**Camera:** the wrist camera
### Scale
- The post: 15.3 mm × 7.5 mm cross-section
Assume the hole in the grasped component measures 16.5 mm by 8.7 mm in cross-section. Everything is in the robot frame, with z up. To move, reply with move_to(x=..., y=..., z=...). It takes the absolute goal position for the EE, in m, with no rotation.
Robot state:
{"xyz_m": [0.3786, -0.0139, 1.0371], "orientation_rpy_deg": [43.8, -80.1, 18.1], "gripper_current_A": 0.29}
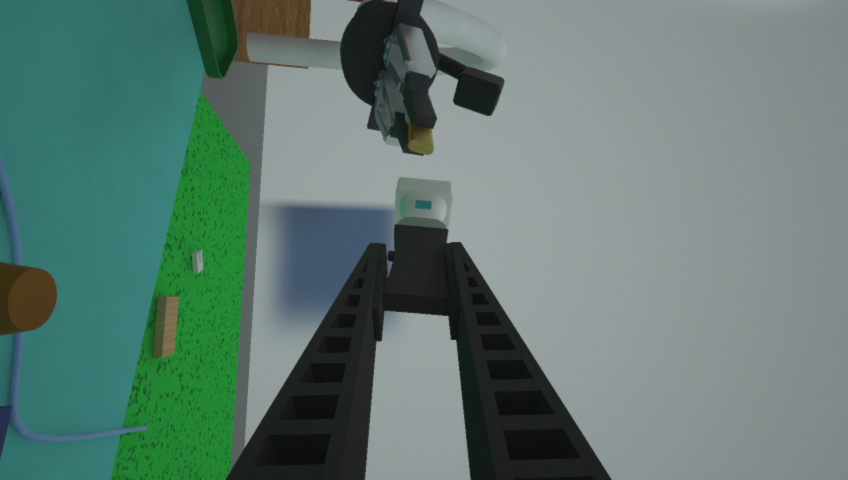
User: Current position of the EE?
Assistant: [0.3786, -0.0139, 1.0371]
